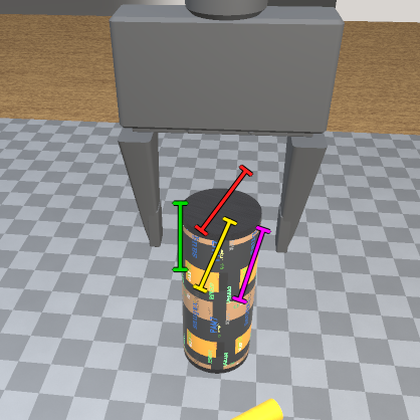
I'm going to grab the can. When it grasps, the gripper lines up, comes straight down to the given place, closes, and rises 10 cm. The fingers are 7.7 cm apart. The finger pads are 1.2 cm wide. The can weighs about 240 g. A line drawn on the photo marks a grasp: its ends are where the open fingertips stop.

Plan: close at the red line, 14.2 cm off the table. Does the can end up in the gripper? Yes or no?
No
